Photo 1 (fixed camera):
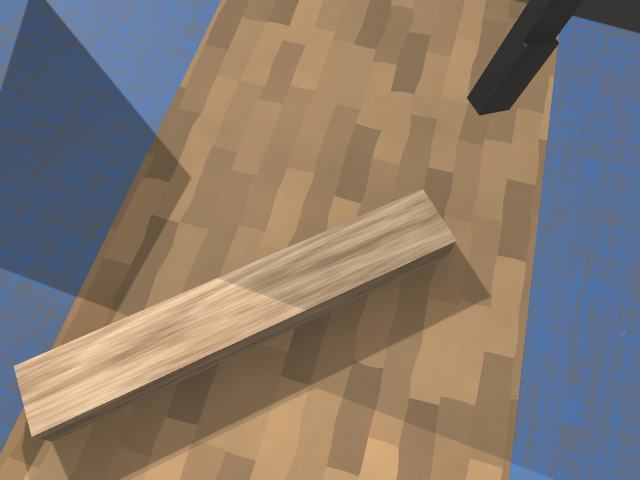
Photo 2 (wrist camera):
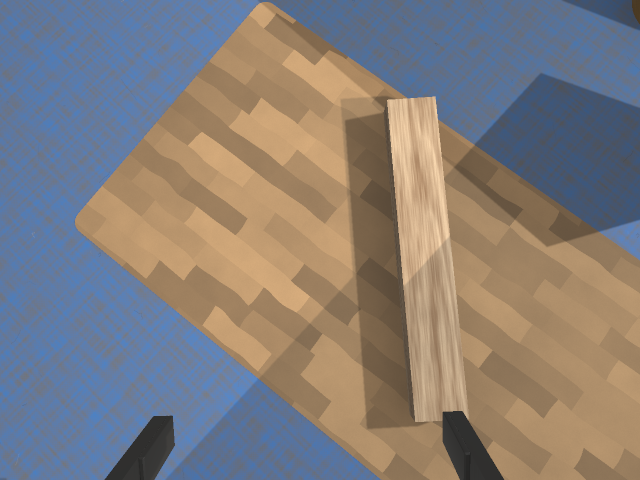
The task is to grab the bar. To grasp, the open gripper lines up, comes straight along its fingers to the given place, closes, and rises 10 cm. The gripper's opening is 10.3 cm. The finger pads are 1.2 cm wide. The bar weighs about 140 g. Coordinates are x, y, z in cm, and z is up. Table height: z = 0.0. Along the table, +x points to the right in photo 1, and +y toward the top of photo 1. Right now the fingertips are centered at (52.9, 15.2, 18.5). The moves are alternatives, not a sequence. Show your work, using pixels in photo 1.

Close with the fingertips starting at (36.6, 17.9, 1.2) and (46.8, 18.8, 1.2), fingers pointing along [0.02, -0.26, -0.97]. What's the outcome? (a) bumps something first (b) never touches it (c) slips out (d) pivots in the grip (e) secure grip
Open fingertips: (161, 334) and (340, 319)
Their height above the table: 1.2 cm
Way in: a finger hits the bar at (155, 312).
Answer: a

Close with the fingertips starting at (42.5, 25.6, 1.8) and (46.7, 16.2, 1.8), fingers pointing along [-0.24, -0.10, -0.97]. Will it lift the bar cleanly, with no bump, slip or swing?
Open fingertips: (270, 210) and (339, 361)
Their height above the table: 1.8 cm
Way in: clear.
The fingers overlap it by 0.7 cm from their tips.
Width at the pads: 3.9 cm
Once gripped, the pads press on it head-on.
Weight: about 140 g
Center of mass: (249, 306)
The pads can hold that.
Answer: Yes.

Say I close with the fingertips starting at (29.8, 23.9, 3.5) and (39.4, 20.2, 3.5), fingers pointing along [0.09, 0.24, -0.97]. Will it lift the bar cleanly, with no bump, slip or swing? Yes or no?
Open fingertips: (47, 222) and (208, 282)
Their height above the table: 3.5 cm
Way in: clear.
Between the pads: nothing. They close 1.0 cm short of it.
Answer: No

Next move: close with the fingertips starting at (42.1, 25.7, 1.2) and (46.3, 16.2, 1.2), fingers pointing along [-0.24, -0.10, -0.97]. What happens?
Open fingertips: (264, 215) and (331, 363)
Their height above the table: 1.2 cm
Way in: clear.
The fingers overlap it by 1.4 cm from their tips.
Width at the pads: 3.9 cm
Once gripped, the pads press on it head-on.
Weight: about 140 g
Center of mass: (249, 306)
The pads can hold that.
Answer: It's held firmly, and lifts cleanly.
